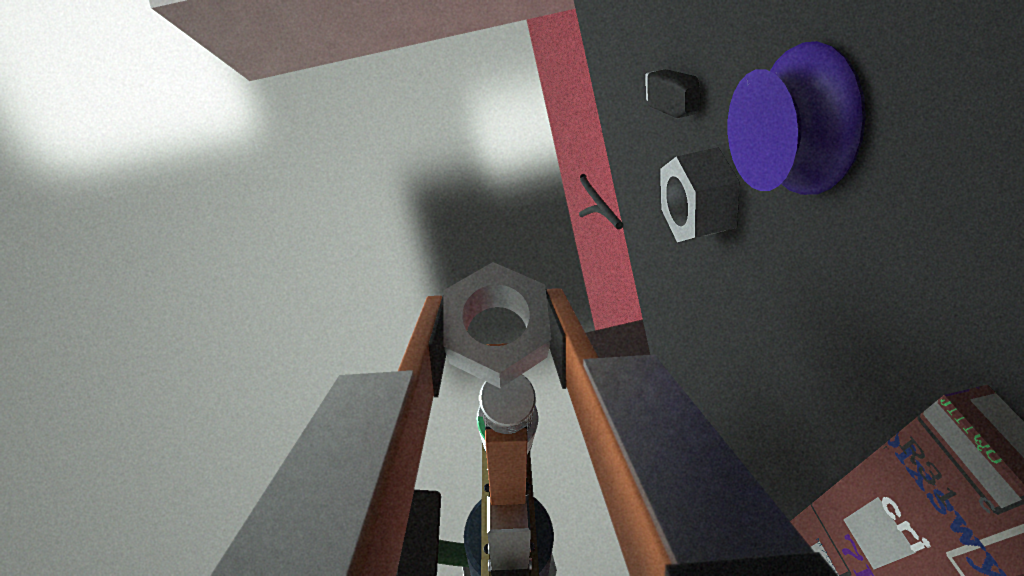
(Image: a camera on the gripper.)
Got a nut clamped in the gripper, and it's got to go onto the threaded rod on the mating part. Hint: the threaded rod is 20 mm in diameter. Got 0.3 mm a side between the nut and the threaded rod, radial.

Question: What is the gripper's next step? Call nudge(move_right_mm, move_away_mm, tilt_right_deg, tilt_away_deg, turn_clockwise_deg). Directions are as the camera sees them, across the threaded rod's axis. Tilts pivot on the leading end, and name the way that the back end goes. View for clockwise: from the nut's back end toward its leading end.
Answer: nudge(2.8, -18.4, 0, 0, 0)

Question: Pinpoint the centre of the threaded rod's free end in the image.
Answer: (507, 396)

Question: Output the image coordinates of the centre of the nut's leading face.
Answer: (497, 334)

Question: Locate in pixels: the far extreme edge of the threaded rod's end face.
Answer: (506, 371)

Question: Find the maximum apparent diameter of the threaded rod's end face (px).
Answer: 53

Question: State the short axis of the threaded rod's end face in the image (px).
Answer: 52

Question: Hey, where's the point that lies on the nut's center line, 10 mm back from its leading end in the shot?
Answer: (496, 323)

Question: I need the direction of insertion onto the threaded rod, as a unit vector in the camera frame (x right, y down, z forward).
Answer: [-0.01, 0.46, 0.89]

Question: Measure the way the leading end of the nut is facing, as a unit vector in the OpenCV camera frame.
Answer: [-0.01, 0.46, 0.89]

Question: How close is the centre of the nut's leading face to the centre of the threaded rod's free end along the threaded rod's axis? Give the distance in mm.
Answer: Hard to tell when looking along the axis: about 1 to 18 mm. A look from the side would help.

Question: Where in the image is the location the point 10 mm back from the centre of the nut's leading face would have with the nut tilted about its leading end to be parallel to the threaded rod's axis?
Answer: (496, 323)

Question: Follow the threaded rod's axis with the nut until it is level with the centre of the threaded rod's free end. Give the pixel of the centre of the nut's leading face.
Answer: (497, 346)
